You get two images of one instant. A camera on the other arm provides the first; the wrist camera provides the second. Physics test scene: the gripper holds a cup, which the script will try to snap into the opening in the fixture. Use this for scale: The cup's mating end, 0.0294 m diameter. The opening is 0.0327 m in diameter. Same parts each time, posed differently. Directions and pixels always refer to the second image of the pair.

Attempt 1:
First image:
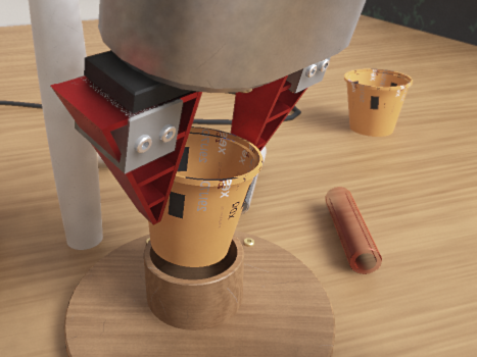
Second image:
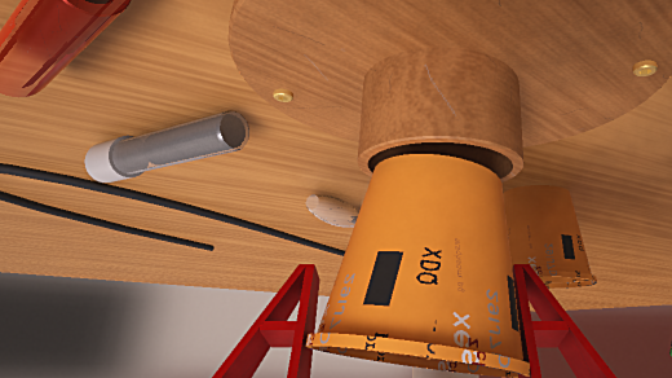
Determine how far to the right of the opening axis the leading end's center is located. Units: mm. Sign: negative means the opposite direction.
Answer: -0.6
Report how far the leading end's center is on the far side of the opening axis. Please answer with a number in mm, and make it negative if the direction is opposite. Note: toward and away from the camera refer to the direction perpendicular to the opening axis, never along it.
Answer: 2.5
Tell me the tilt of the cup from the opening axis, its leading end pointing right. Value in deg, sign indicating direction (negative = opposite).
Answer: 5
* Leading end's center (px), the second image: (437, 180)
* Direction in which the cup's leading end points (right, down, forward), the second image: [0.12, -0.88, 0.46]

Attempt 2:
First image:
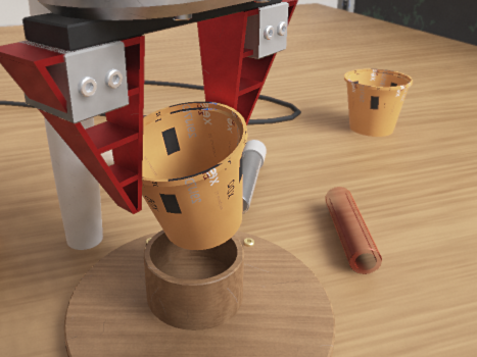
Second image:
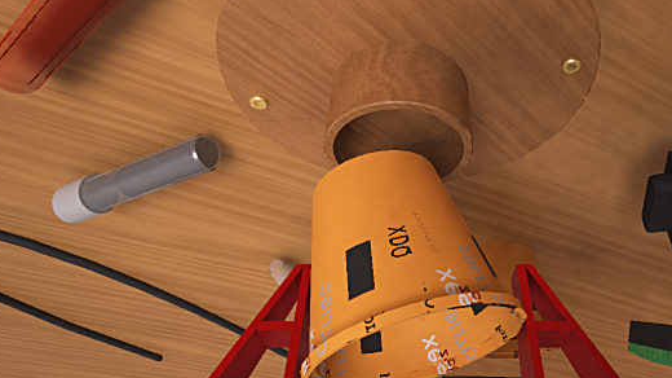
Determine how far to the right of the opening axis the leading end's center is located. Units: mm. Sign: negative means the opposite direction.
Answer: -5.3
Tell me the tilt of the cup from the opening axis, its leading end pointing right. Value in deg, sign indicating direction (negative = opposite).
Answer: -15
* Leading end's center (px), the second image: (375, 189)
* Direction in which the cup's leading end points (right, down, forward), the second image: [-0.26, -0.75, 0.61]

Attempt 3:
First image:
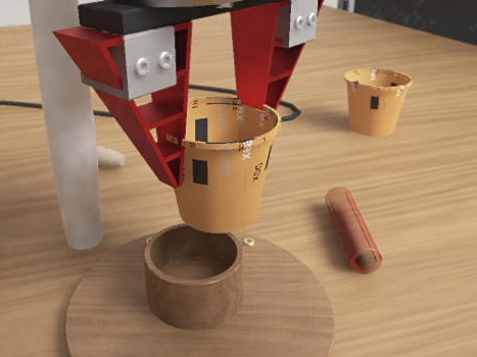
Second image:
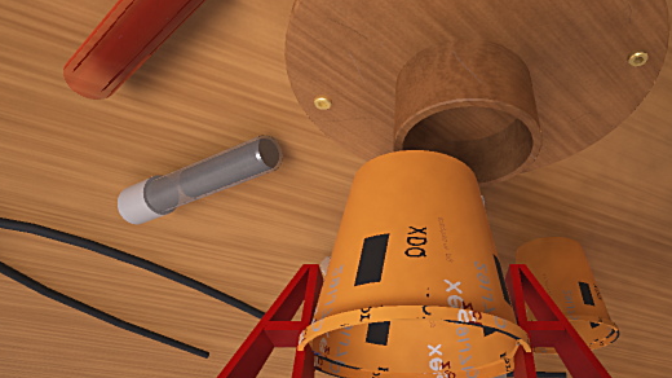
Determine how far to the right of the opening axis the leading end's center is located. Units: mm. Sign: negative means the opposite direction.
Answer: -13.0
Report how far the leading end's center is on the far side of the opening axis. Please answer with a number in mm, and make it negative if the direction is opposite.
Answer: -1.3
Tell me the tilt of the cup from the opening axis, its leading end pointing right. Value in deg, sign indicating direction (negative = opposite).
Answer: 0
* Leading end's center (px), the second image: (415, 186)
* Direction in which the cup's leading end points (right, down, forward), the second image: [0.01, -0.77, 0.64]

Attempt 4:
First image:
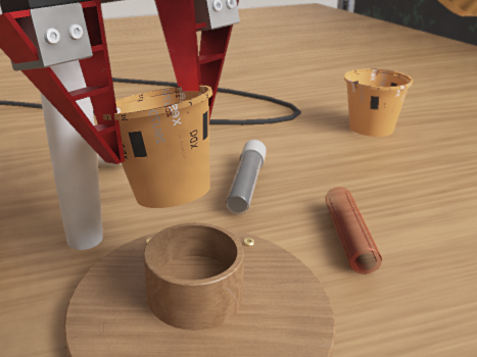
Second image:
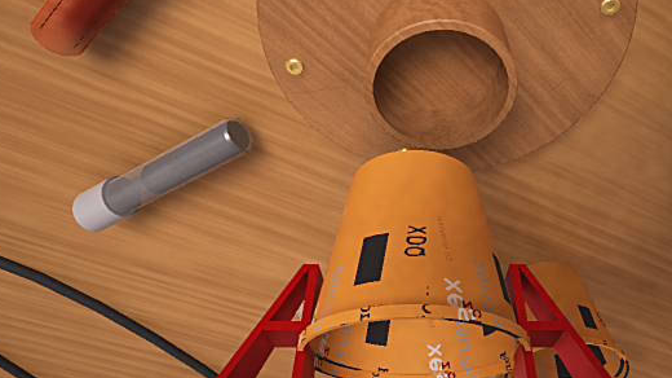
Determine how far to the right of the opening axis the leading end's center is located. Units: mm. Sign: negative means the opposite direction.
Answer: -7.3
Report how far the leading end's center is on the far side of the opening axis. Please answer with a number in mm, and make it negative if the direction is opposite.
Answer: 16.8
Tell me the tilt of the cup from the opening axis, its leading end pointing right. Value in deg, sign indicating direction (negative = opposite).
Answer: 1
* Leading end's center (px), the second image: (414, 187)
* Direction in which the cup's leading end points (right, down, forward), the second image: [0.00, -0.77, 0.64]

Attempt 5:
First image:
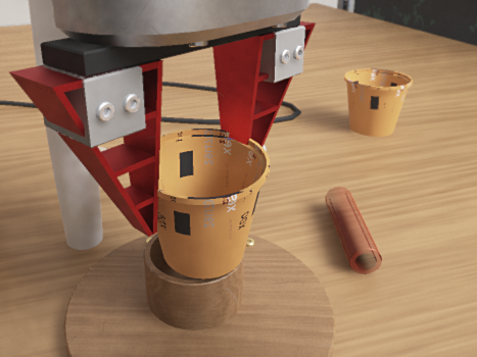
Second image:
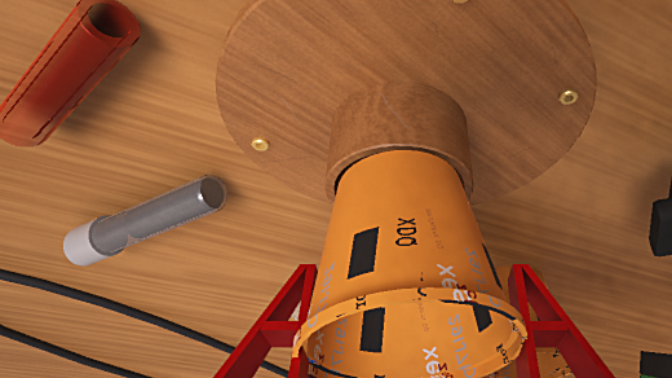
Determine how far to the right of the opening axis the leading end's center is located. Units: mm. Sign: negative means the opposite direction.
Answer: 0.0
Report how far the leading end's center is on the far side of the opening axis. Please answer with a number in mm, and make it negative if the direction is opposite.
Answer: -5.2
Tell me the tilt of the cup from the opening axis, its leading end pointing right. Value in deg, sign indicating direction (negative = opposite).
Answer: -3
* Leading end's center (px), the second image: (399, 190)
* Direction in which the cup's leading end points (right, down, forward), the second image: [-0.08, -0.71, 0.70]

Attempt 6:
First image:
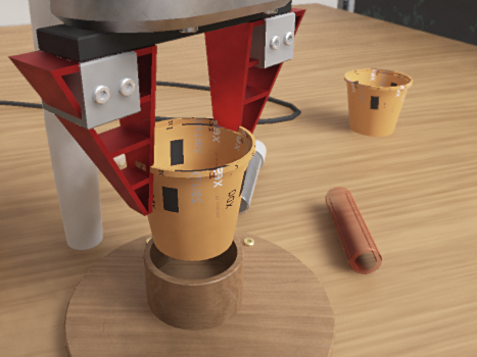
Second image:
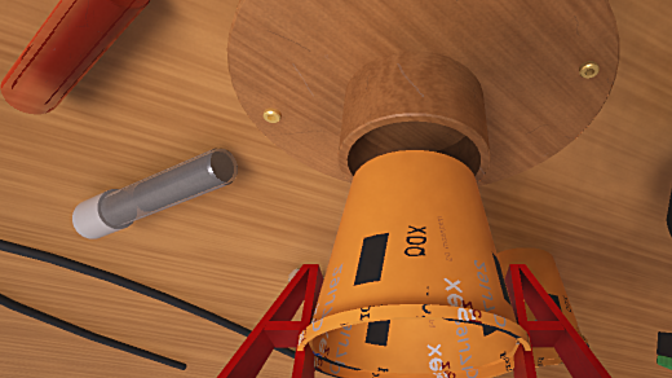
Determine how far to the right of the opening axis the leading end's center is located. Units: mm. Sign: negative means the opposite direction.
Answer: 0.0
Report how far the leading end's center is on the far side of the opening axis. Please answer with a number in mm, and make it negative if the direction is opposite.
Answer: 0.0
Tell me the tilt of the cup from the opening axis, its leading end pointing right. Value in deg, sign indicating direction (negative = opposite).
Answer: 0
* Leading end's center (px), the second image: (414, 187)
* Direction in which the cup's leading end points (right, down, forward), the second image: [0.00, -0.77, 0.64]
